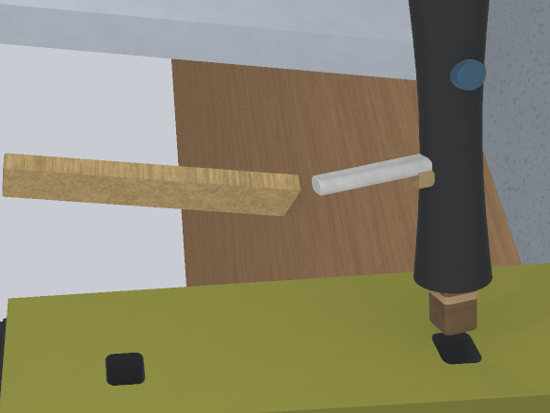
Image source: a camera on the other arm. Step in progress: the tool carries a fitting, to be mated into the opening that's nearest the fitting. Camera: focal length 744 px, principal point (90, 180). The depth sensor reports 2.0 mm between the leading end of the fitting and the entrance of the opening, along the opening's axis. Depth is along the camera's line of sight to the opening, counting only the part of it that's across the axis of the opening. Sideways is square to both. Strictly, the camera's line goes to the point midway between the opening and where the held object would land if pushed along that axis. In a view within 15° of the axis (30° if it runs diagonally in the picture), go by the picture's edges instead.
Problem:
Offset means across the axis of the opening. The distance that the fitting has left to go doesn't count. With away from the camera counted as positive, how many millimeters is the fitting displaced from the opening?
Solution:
1.0 mm
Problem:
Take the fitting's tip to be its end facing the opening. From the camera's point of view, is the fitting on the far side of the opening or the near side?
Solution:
The far side
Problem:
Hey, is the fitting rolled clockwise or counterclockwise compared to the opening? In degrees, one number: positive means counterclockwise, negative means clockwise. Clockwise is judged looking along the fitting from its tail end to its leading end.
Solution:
7
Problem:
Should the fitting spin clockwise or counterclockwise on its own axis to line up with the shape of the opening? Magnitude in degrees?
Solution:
clockwise, 7°
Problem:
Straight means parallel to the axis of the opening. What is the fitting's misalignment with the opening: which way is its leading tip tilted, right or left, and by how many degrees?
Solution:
Right, 16 degrees
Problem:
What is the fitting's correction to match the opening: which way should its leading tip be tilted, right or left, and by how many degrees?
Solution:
Left, 16 degrees
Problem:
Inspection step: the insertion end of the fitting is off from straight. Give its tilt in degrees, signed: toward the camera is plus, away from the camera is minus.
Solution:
12°
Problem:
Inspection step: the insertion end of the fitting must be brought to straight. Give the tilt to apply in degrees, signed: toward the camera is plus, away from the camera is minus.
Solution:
-12°
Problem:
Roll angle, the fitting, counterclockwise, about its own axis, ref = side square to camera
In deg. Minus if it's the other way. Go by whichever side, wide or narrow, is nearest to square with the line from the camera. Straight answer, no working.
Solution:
30
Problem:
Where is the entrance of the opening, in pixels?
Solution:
(456, 347)
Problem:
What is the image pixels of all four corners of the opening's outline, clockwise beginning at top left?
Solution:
(429, 333), (467, 331), (484, 362), (444, 364)
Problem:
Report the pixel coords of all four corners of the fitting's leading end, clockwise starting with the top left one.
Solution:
(427, 319), (459, 312), (479, 329), (446, 336)
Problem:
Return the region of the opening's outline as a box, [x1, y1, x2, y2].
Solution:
[429, 331, 484, 364]
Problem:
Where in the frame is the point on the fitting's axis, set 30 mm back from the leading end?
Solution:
(449, 33)
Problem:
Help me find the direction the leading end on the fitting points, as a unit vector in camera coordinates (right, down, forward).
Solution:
[0.17, 0.93, 0.34]
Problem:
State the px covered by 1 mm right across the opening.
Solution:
11.1
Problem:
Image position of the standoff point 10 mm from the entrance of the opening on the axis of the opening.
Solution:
(481, 279)
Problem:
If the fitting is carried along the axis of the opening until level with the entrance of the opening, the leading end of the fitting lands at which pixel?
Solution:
(448, 337)
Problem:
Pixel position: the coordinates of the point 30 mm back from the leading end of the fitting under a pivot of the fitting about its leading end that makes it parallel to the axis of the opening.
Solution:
(544, 68)
